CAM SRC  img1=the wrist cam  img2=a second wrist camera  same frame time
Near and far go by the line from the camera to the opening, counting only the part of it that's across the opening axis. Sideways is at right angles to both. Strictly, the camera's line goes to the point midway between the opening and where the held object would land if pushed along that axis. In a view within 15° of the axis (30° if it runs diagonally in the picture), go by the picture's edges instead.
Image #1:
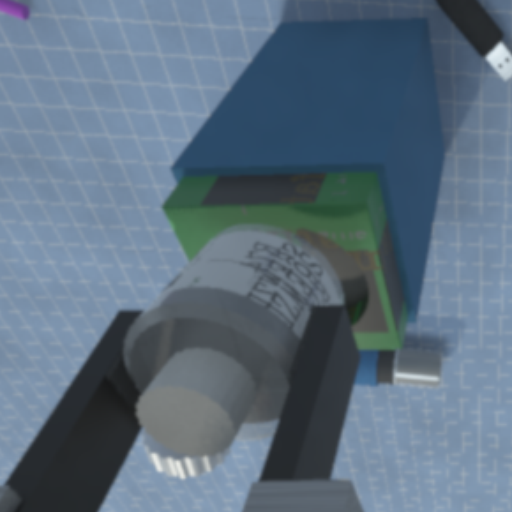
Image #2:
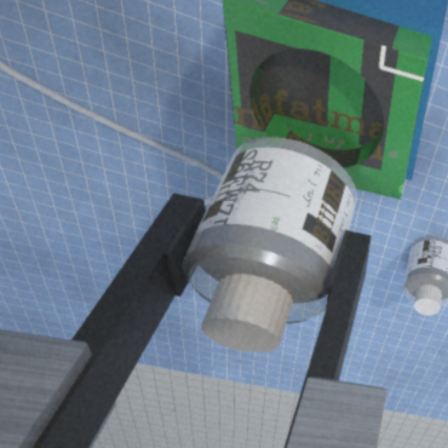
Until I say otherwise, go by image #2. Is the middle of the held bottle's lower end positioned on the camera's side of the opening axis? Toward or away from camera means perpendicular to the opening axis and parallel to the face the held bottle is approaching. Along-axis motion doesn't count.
No
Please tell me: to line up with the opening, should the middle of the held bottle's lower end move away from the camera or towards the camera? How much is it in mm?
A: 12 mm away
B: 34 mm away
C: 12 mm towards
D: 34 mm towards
C
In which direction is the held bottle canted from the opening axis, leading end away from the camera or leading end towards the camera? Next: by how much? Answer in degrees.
8.7° towards
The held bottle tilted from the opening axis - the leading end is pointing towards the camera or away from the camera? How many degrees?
8.7° towards
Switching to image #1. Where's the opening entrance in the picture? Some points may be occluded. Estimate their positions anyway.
(299, 285)
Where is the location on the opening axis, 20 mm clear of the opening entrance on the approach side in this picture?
(281, 333)
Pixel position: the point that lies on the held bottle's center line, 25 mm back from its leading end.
(238, 343)
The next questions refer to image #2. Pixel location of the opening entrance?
(318, 114)
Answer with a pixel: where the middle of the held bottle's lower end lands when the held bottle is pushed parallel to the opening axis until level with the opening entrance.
(312, 147)
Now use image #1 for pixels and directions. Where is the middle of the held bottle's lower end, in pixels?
(274, 287)
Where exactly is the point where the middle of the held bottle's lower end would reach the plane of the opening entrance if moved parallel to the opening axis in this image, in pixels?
(291, 247)
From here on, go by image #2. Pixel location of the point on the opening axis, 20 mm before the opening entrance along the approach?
(300, 152)
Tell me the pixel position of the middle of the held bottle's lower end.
(297, 179)
